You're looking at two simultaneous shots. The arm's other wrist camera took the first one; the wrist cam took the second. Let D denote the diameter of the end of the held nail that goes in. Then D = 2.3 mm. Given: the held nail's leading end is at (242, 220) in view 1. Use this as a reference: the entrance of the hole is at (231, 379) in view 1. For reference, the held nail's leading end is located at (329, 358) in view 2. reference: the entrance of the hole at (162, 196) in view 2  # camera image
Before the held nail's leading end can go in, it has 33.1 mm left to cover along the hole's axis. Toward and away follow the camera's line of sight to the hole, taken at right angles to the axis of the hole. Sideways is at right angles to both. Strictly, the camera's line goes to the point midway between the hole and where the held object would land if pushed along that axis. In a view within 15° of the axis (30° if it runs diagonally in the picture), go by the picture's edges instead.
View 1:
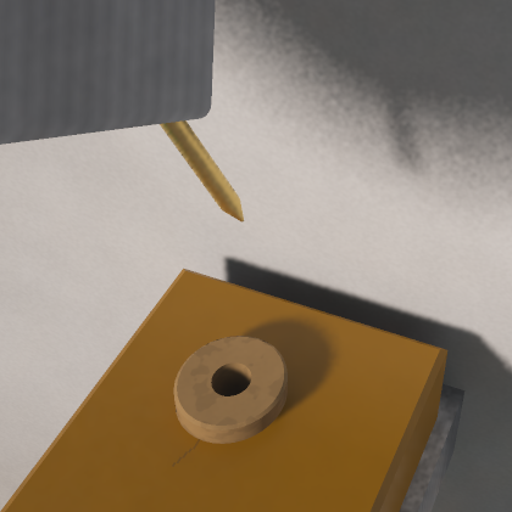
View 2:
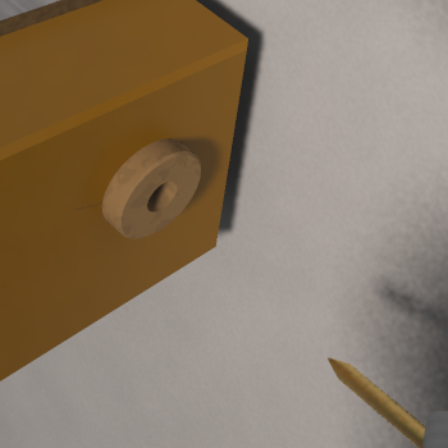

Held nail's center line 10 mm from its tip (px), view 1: (204, 166)
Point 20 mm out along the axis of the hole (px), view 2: (260, 282)
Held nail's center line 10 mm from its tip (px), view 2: (378, 400)
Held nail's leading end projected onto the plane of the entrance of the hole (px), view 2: (161, 210)
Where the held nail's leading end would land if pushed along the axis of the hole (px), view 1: (251, 384)
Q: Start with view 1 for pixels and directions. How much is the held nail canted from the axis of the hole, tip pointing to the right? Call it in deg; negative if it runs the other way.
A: 21
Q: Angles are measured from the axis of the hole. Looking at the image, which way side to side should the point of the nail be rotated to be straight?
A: Left
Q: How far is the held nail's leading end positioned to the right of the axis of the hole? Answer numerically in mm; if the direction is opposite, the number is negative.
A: 2.4
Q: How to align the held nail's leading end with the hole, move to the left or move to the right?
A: Left
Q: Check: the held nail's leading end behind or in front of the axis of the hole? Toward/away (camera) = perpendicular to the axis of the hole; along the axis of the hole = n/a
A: In front
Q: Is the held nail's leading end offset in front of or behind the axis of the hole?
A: In front
